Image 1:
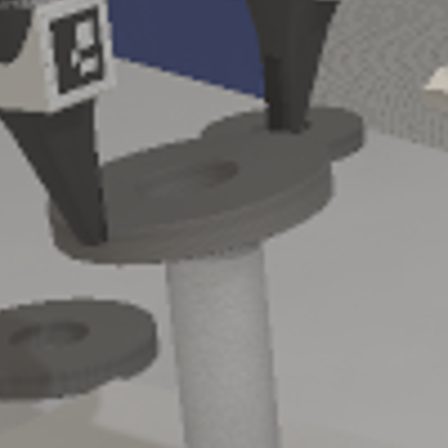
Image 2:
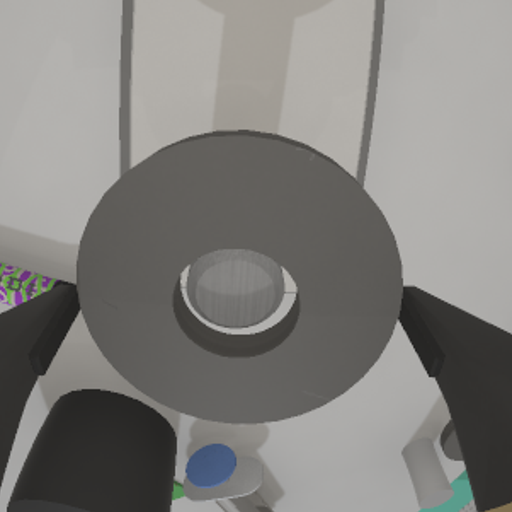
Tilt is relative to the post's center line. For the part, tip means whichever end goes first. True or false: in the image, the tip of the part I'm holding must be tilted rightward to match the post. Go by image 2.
False
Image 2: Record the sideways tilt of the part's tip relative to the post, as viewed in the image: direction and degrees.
Right, 4°
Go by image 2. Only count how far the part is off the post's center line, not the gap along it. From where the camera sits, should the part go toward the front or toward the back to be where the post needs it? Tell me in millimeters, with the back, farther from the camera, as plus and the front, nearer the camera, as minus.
+4 mm
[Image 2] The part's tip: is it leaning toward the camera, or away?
away
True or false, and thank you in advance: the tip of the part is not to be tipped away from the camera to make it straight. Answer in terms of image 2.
True
